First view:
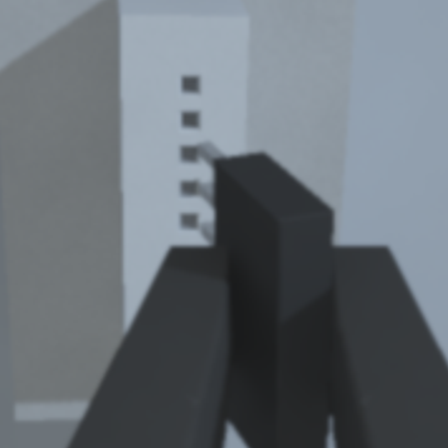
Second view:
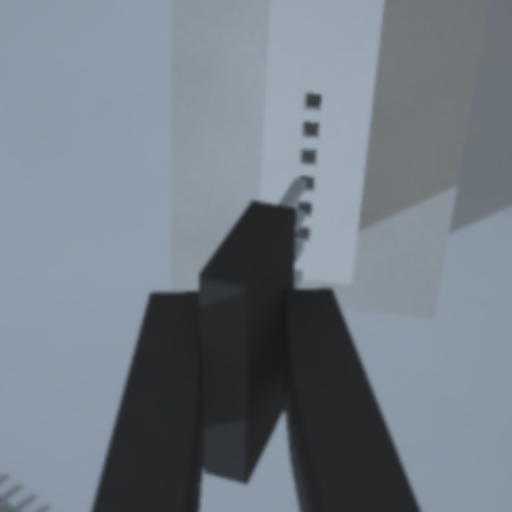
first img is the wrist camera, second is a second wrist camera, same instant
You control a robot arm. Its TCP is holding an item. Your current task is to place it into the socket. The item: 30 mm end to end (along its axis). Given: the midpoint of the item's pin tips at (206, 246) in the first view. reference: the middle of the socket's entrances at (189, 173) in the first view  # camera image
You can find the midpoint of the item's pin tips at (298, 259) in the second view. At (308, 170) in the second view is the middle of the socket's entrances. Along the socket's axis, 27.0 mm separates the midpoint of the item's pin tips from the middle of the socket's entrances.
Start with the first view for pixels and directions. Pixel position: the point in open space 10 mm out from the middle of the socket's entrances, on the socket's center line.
(194, 198)
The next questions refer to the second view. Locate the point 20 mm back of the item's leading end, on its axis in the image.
(251, 338)
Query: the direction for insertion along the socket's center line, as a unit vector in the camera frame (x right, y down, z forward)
[0.12, -0.52, 0.85]
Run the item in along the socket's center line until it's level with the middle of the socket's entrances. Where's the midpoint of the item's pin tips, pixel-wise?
(307, 170)
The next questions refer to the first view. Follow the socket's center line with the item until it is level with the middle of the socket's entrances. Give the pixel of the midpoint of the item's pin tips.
(190, 171)
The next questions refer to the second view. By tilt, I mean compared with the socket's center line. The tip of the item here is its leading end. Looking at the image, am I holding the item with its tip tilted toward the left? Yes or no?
No
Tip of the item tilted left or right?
Right
